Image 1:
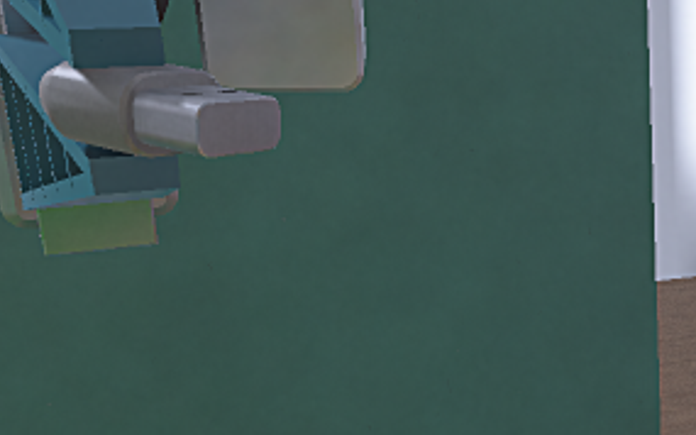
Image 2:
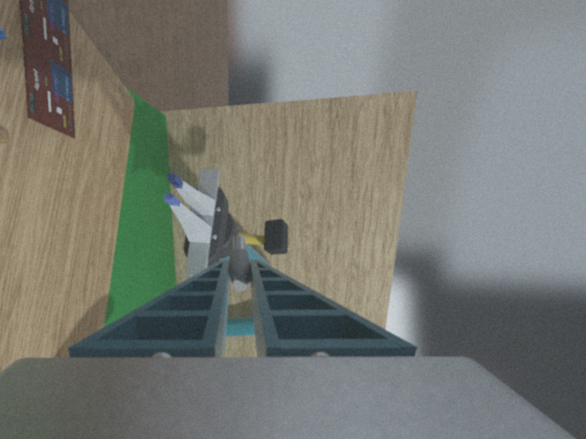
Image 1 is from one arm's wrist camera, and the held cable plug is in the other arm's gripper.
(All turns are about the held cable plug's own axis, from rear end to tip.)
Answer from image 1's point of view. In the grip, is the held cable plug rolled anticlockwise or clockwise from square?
Clockwise
